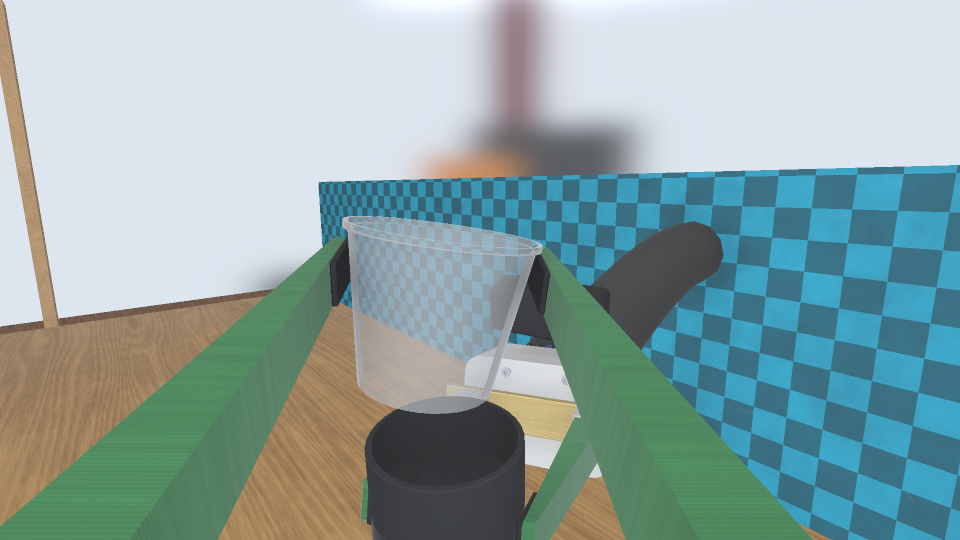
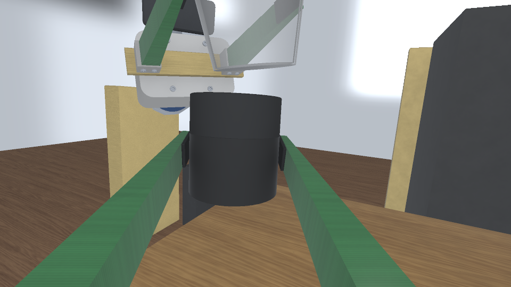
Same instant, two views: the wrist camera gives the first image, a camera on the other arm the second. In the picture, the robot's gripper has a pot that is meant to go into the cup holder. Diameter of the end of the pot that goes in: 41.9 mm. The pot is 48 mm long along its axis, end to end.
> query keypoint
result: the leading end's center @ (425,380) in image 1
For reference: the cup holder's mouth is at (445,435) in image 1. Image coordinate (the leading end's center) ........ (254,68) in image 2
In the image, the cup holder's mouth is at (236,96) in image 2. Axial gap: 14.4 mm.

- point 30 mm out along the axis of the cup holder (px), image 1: (441,343)
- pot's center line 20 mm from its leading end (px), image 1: (433,320)
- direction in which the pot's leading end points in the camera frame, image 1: [-0.14, 0.98, 0.15]
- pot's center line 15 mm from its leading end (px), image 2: (252,36)
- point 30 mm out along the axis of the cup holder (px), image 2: (238,38)
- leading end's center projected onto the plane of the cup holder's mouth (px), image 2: (253,96)
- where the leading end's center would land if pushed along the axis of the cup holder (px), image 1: (427,421)
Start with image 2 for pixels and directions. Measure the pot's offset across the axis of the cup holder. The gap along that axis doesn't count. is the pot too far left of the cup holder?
no
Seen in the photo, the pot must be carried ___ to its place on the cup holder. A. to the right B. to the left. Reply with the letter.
B
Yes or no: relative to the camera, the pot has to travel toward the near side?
No
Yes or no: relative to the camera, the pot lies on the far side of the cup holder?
No
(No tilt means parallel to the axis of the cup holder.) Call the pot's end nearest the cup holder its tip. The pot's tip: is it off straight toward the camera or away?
Away, by 7°.
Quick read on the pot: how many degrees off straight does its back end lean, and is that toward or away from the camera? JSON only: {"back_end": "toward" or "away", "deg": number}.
{"back_end": "toward", "deg": 7}
